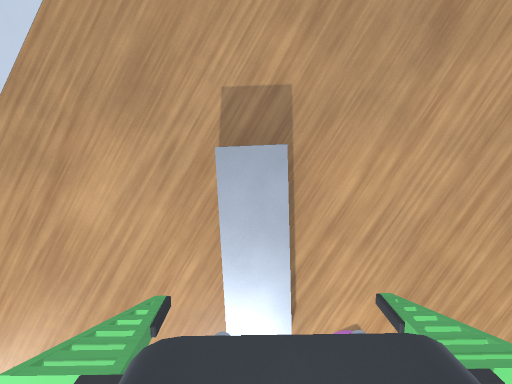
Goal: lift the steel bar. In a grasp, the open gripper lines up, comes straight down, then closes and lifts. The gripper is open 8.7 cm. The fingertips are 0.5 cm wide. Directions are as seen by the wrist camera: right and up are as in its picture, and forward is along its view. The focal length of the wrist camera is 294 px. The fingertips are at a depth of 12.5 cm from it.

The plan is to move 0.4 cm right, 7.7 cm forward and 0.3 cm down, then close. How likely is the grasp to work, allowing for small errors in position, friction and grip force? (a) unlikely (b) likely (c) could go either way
b

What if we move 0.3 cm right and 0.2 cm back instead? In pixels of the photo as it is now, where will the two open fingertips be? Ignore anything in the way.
[177, 302] and [384, 300]

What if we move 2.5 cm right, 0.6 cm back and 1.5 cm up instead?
[228, 268] and [441, 266]

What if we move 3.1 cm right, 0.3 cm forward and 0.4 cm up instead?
[245, 288] and [444, 286]

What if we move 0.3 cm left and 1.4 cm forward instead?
[172, 289] and [356, 287]

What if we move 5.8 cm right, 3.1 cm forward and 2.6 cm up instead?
[297, 229] and [458, 228]

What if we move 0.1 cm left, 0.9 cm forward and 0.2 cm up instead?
[174, 288] and [364, 286]

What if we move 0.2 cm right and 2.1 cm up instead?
[176, 252] and [380, 250]

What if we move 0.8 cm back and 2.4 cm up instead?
[165, 246] and [383, 245]
